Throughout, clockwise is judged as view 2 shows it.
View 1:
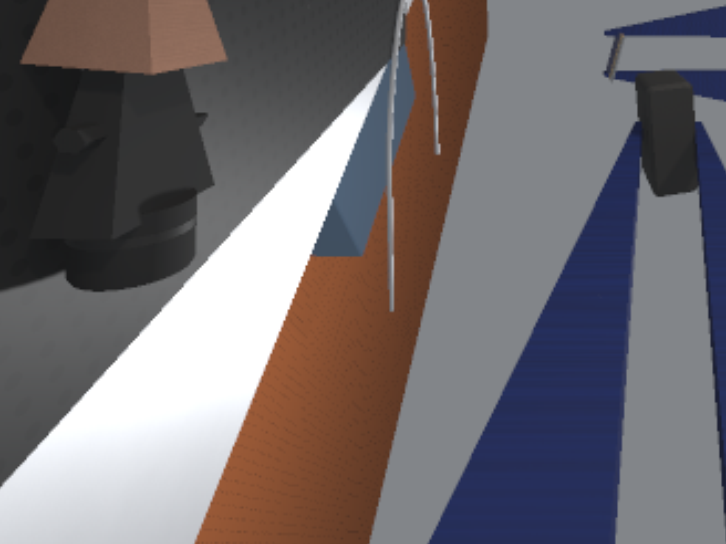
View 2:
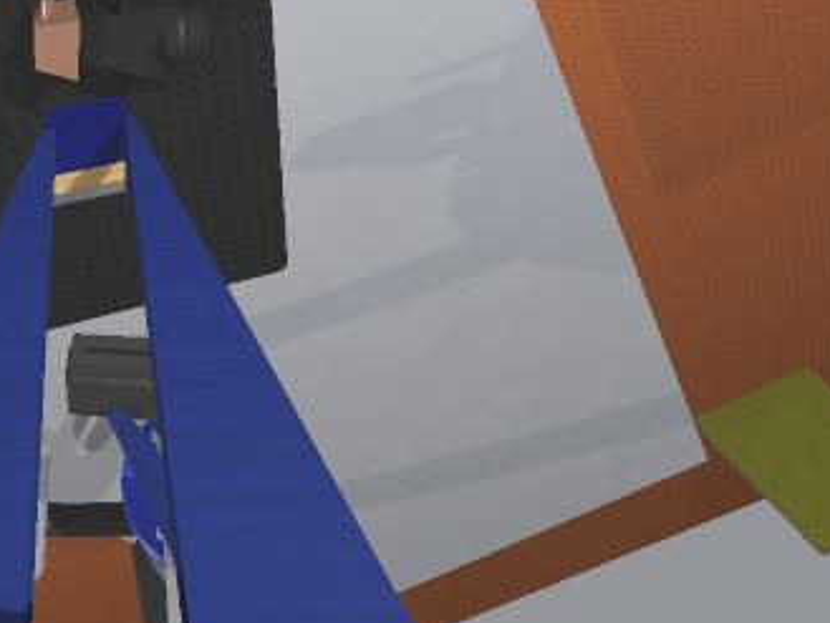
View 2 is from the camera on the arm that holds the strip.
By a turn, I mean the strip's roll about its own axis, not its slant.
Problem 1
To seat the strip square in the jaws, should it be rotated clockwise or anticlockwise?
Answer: Clockwise

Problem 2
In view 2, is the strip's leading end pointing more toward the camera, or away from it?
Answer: Away

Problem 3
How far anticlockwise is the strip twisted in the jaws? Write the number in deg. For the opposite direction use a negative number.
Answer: 14
